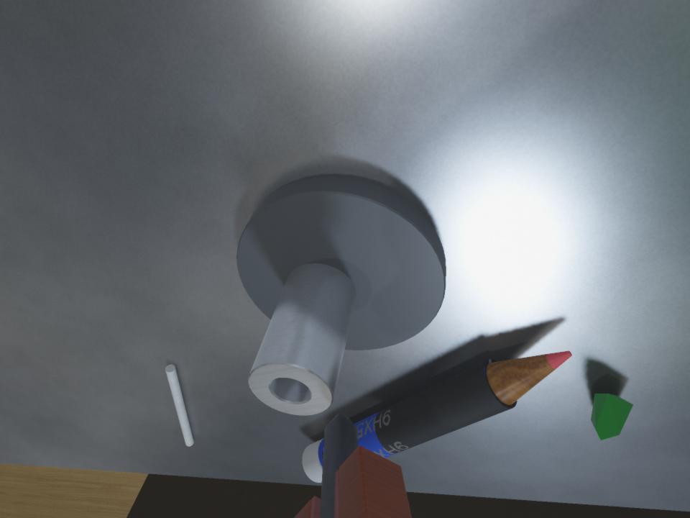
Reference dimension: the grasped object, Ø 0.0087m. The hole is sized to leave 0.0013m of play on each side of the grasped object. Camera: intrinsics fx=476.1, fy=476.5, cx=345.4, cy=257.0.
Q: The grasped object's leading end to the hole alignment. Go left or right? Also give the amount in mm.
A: 15.2 mm left
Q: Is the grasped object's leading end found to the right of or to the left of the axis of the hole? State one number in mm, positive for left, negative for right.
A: -15.2
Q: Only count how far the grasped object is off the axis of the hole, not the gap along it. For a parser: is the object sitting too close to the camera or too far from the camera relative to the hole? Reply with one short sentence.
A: It is too far from the camera.
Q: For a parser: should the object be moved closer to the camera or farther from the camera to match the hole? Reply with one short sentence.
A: It should be moved closer to the camera.
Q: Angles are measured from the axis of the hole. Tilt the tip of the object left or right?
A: Right
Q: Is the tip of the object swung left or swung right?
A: It's swung left.
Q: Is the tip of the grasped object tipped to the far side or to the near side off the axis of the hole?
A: Far side
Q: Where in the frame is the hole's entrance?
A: [290, 391]
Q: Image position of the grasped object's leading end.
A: [341, 418]
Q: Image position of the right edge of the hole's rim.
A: [310, 396]
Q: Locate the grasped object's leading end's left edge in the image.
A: [335, 417]
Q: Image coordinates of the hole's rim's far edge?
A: [288, 402]
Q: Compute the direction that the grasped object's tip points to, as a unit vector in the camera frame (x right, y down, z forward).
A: [0.00, -0.41, 0.91]
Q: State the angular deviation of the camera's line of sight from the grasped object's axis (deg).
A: 43
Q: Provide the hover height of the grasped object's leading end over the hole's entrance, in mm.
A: 2.0
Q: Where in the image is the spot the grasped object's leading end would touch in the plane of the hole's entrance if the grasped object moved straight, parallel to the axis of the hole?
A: [342, 411]
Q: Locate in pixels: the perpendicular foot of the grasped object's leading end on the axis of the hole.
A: [288, 397]
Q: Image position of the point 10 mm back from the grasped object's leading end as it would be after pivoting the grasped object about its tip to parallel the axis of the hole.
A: [334, 452]
